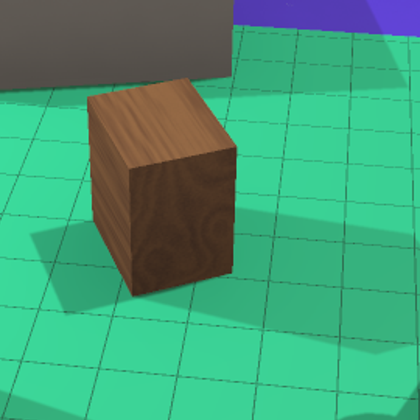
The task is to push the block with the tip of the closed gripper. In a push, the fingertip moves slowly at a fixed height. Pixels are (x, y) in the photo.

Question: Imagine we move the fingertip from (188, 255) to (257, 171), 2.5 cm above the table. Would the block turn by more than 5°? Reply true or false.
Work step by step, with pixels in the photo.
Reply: In the photo, it goes mostly up.
The center of mass is at (160, 185).
The push's line passes right of the center of mass.
Pushing up, right of the center of mass, turns it counterclockwise.
Answer: true
